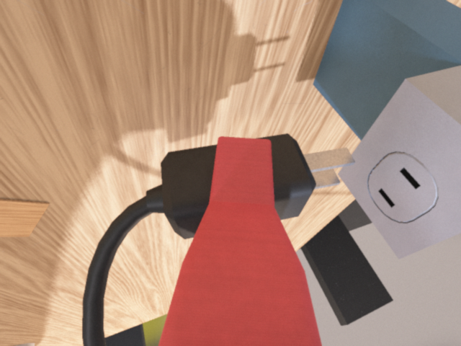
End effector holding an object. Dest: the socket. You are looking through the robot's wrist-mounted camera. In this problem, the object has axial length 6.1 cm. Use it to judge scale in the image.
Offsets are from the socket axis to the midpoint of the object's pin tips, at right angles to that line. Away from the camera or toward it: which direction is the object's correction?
Toward the camera.

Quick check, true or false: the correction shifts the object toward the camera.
True

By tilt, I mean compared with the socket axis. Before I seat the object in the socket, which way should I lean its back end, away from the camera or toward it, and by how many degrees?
Toward the camera, by 4 degrees.

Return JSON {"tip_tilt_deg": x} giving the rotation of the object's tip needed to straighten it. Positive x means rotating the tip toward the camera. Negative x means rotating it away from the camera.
{"tip_tilt_deg": -4}

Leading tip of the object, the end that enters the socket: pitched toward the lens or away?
Toward the lens

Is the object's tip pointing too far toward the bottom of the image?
Yes

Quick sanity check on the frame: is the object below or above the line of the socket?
Above
